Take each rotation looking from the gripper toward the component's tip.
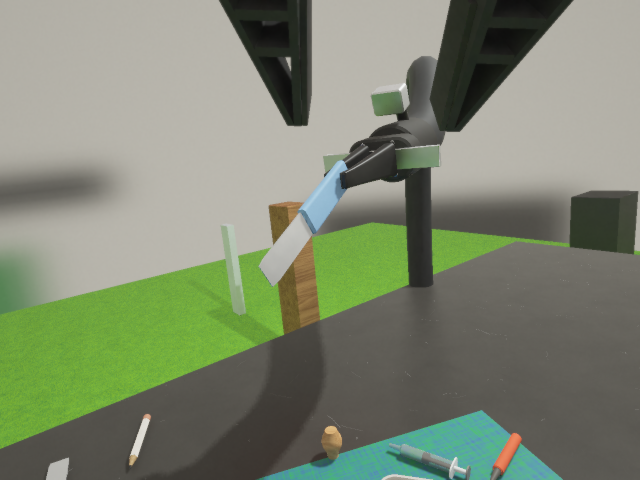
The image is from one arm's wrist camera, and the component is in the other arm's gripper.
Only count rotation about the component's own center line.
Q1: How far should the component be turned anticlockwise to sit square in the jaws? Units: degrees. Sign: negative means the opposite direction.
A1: +8
